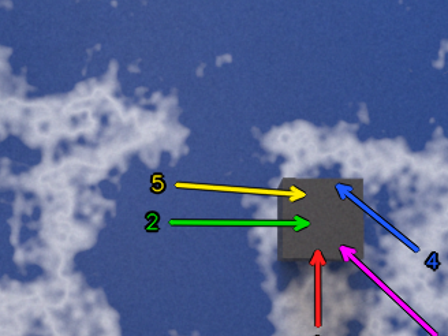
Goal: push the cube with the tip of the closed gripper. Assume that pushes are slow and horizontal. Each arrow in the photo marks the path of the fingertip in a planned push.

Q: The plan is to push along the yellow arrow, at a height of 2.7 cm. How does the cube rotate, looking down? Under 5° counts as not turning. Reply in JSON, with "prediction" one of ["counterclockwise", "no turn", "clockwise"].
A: {"prediction": "clockwise"}
